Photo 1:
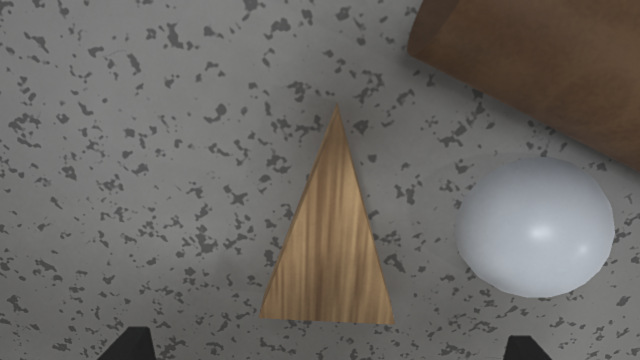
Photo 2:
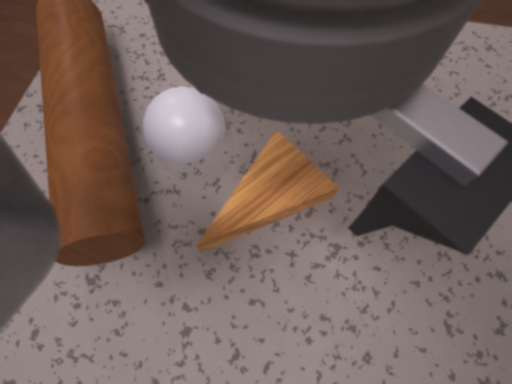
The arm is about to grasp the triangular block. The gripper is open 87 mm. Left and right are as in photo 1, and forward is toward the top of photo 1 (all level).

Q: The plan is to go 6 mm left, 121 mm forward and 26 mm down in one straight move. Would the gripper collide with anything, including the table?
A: Yes
